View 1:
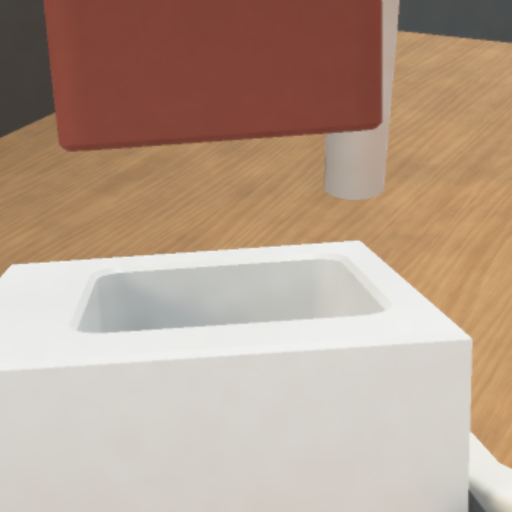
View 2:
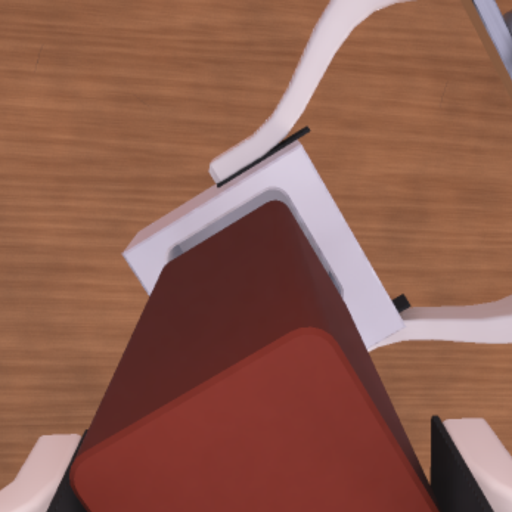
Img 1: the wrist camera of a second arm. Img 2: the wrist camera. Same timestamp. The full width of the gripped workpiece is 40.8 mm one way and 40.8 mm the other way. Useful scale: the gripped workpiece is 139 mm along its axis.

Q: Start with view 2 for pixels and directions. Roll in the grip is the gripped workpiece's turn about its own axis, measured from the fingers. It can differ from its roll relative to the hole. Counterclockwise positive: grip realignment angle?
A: -29°
